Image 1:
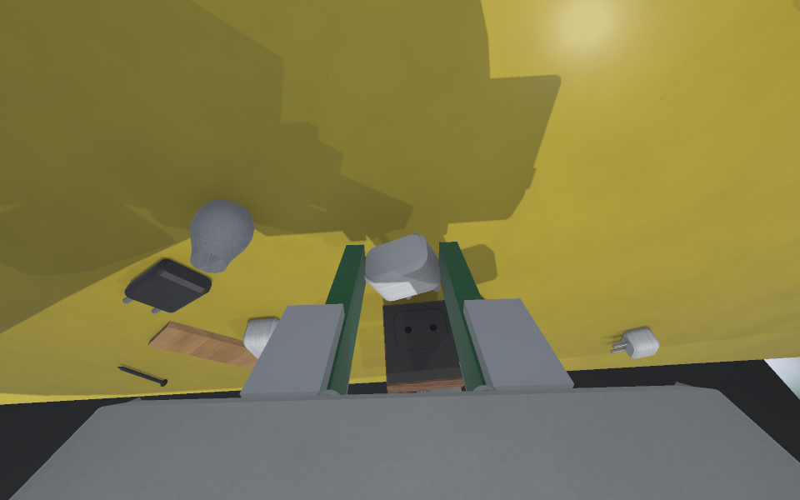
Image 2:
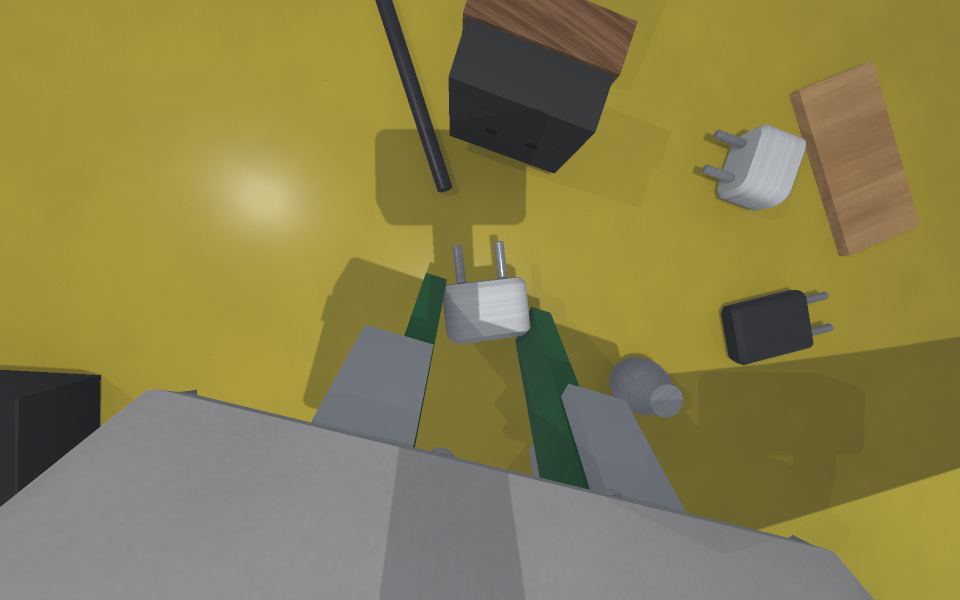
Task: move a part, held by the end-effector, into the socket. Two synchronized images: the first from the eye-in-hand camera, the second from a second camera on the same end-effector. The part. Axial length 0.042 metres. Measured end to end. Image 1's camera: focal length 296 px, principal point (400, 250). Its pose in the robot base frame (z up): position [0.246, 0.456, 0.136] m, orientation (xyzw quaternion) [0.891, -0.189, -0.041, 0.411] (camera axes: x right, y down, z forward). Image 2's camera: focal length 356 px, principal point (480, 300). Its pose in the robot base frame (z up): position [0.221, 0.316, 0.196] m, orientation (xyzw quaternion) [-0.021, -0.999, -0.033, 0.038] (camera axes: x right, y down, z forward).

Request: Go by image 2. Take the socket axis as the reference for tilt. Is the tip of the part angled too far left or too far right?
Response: Too far left
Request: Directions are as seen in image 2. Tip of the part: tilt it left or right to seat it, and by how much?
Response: Right by 24°
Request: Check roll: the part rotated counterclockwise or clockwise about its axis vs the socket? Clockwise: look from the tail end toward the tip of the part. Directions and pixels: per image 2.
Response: clockwise
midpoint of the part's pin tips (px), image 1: (422, 293)
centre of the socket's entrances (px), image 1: (420, 328)
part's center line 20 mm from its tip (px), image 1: (409, 276)
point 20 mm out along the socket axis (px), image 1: (421, 315)
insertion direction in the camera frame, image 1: [0.03, 0.66, 0.75]
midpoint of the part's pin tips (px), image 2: (478, 243)
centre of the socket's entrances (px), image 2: (511, 139)
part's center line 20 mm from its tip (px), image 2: (482, 287)
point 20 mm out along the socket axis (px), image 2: (497, 182)
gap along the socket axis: 48.4 mm
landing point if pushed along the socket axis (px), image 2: (511, 139)
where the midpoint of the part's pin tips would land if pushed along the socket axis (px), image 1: (420, 328)
